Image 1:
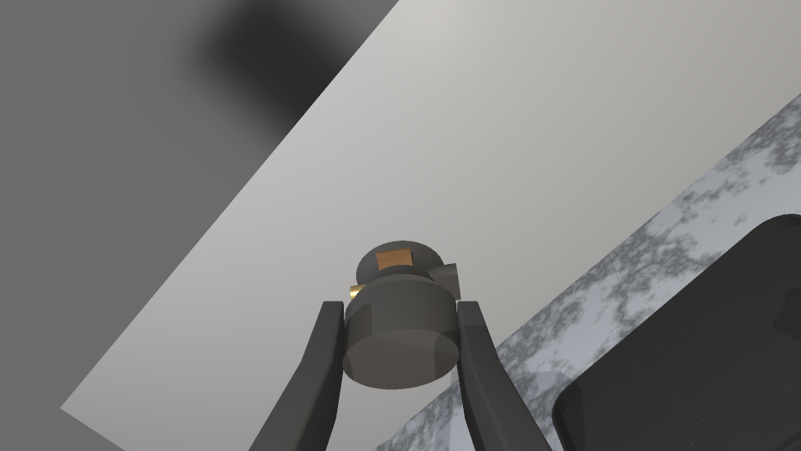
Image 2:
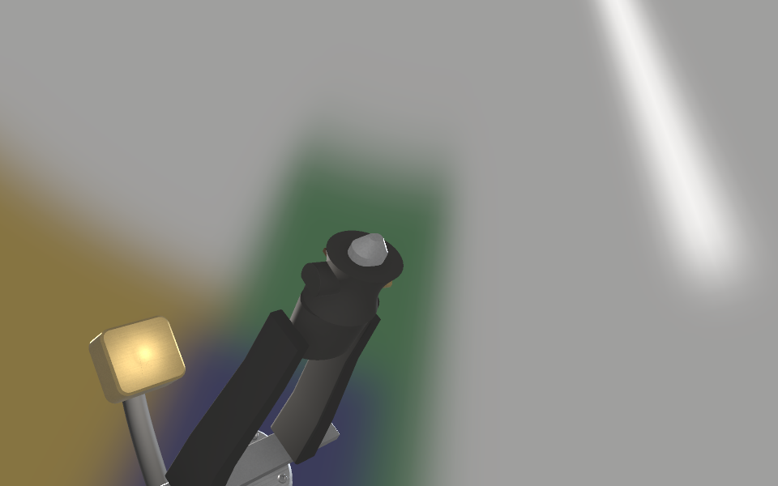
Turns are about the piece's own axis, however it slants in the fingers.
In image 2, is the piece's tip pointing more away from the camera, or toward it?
toward

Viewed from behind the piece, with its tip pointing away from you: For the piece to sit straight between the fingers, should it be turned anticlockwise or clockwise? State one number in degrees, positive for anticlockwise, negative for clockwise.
-9
